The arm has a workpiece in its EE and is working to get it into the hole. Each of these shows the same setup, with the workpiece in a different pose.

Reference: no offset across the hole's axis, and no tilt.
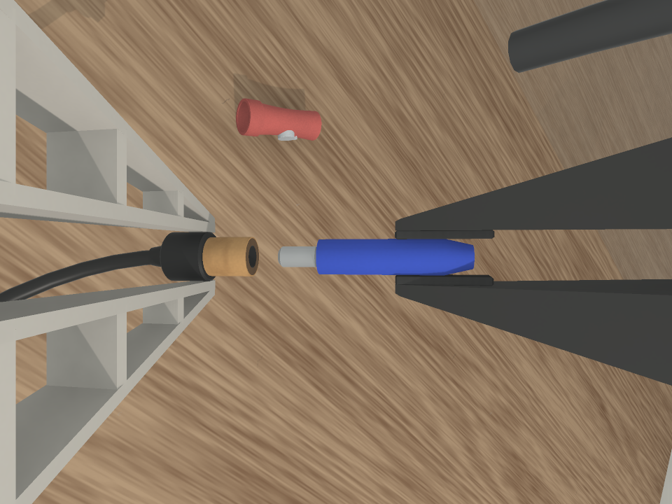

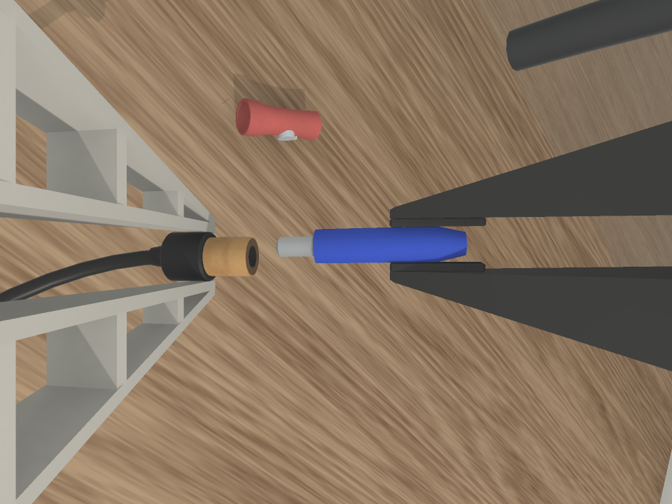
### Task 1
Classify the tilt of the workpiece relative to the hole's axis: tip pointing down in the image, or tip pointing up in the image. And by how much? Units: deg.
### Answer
down, 0.9°
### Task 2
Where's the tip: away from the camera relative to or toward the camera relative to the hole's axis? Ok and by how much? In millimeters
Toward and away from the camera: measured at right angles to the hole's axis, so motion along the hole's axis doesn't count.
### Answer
away, 2.9 mm
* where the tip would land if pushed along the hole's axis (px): (256, 247)
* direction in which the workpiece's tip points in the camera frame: [-0.98, 0.01, 0.18]

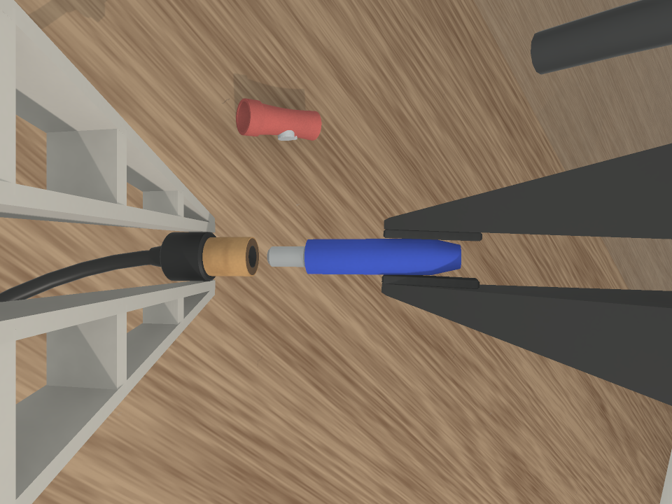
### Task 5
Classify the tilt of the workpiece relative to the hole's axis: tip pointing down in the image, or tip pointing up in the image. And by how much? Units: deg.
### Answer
down, 0.1°
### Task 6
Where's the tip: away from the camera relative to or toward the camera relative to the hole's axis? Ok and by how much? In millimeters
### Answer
away, 0.2 mm
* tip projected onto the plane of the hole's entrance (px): (252, 256)
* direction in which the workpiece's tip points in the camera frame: [-0.98, 0.00, 0.18]

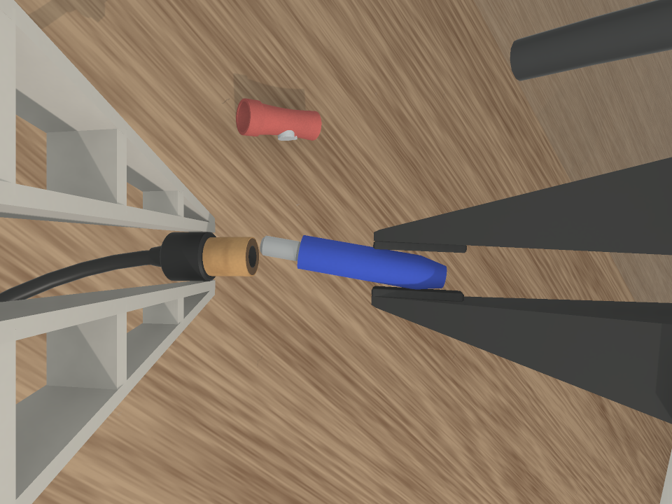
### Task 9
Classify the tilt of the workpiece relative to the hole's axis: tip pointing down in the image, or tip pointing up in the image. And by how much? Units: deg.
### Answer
up, 10.0°
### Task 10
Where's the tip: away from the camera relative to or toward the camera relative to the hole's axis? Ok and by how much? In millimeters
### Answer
away, 0.9 mm
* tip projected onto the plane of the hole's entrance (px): (253, 245)
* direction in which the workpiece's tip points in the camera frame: [-0.98, -0.17, 0.06]

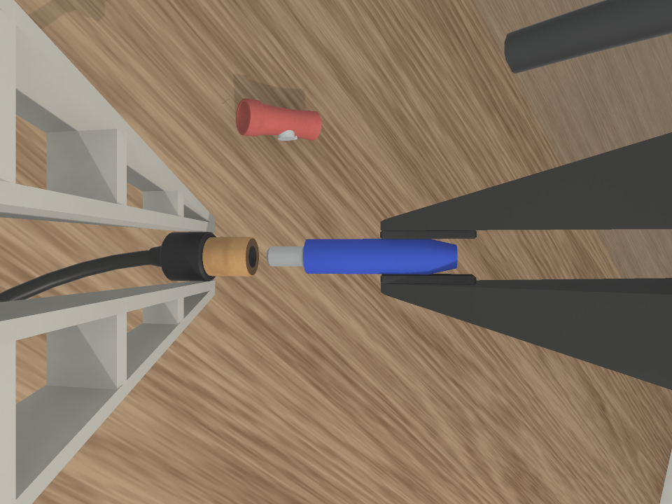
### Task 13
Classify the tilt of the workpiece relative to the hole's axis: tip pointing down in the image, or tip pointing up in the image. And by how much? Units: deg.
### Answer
0.0°
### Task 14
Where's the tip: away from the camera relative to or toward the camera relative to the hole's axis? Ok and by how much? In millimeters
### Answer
away, 1.8 mm
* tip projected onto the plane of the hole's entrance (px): (254, 256)
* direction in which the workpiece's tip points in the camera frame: [-0.98, 0.00, 0.18]

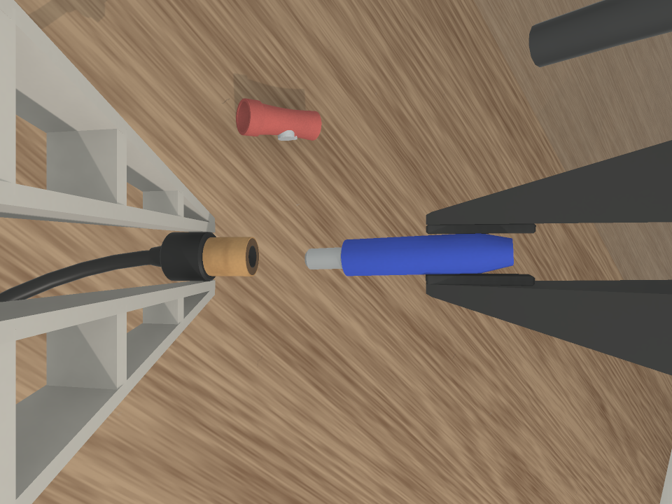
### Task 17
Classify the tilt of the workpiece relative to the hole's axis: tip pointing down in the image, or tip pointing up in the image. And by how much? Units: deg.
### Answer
down, 2.1°
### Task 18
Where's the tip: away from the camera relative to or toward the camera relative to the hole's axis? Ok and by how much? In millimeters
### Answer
toward, 1.3 mm
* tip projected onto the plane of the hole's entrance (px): (250, 259)
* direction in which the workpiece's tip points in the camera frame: [-0.93, 0.04, 0.36]

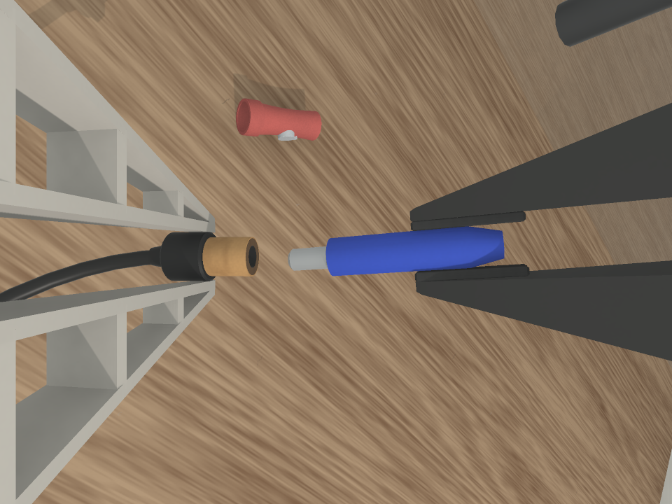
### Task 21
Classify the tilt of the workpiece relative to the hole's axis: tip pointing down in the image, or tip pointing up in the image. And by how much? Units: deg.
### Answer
down, 4.1°
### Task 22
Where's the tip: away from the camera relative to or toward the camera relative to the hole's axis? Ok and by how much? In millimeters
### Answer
toward, 6.9 mm
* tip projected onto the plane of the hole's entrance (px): (243, 259)
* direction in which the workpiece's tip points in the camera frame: [-0.95, 0.07, 0.31]

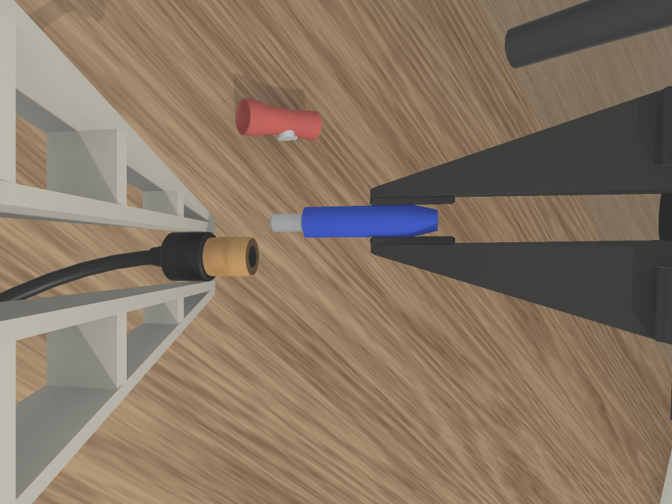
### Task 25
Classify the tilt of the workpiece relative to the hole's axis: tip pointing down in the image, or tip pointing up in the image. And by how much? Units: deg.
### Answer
down, 0.1°
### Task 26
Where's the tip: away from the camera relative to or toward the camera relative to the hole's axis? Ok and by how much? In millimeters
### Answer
away, 16.5 mm
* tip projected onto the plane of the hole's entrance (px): (271, 222)
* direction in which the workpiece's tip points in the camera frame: [-0.98, 0.00, 0.20]
